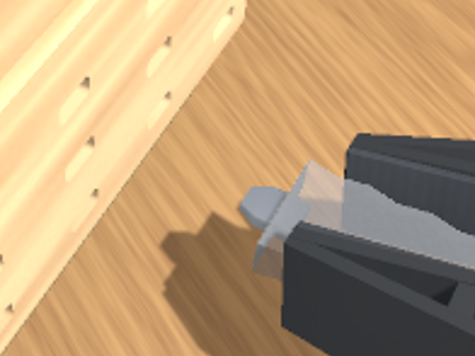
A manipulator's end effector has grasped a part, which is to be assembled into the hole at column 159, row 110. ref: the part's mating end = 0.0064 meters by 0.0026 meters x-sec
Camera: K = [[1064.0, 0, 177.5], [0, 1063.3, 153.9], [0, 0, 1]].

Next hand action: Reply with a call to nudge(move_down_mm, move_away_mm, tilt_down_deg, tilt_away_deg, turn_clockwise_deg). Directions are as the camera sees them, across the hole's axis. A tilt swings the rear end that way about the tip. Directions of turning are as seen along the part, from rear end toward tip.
nudge(-6.8, 4.7, -2, -2, -1)
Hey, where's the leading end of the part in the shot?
(245, 197)
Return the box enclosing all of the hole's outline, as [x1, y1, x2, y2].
[147, 87, 170, 132]
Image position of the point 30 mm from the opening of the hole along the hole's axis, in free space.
(346, 187)
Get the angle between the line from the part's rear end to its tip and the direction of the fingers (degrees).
12
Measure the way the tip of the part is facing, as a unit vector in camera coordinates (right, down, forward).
[-0.87, -0.41, 0.26]
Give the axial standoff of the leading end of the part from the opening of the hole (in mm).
18
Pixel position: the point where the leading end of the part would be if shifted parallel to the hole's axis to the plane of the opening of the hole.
(131, 148)
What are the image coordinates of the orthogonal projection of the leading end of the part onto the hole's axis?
(271, 156)
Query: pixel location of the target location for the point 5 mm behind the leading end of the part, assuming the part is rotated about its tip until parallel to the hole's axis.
(278, 211)
